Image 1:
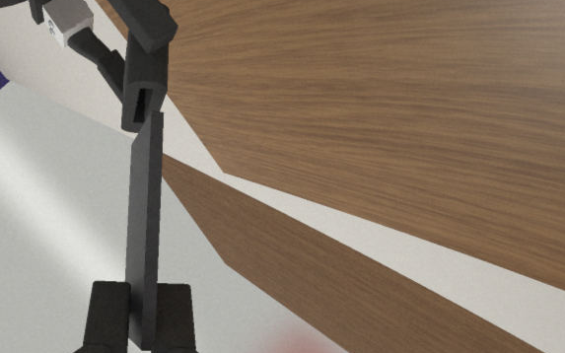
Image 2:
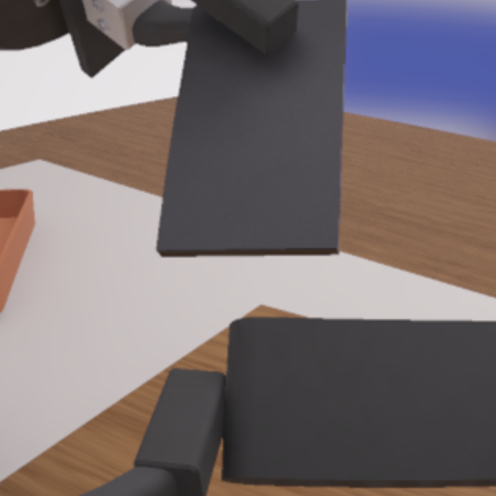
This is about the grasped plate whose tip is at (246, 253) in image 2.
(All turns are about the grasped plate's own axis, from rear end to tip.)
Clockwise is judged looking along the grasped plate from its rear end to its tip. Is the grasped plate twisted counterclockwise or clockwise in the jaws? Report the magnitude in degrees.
clockwise, 10 degrees
